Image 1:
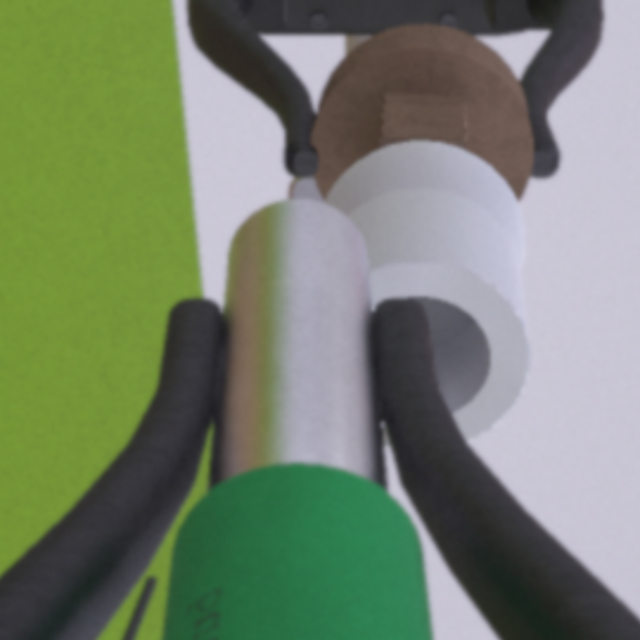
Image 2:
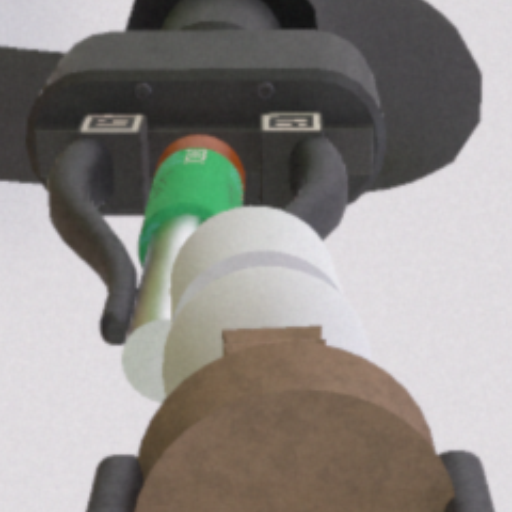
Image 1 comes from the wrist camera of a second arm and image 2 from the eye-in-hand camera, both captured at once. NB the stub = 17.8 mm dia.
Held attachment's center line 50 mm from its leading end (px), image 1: [420, 206]
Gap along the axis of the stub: 3.7 mm
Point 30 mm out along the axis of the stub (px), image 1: [297, 164]
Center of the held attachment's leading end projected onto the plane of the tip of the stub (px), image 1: [421, 374]
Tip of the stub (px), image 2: [168, 362]

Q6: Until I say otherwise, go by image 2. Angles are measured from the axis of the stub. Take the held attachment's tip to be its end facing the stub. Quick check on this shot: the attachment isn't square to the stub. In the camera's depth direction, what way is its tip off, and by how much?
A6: Away from the camera, 2.3°
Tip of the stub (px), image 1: [297, 261]

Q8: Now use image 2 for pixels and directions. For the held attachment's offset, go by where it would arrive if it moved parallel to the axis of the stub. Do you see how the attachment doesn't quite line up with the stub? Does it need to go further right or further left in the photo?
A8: It needs to go further left.

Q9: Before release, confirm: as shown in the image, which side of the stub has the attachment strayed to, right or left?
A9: Right
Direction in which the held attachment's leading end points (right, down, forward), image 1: [-0.08, 0.44, -0.89]
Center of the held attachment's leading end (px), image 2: [252, 286]
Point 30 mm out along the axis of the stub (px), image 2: [155, 439]

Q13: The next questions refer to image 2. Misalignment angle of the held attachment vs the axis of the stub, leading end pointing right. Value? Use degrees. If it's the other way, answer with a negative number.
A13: -4.4

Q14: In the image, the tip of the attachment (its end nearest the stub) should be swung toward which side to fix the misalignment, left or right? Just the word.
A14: right
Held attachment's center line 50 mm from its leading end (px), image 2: [274, 407]
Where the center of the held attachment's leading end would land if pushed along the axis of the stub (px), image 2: [253, 278]

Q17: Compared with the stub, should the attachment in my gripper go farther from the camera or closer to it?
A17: It should go farther from the camera.

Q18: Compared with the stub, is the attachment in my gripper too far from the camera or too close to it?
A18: It's too close to the camera.
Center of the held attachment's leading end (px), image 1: [419, 359]
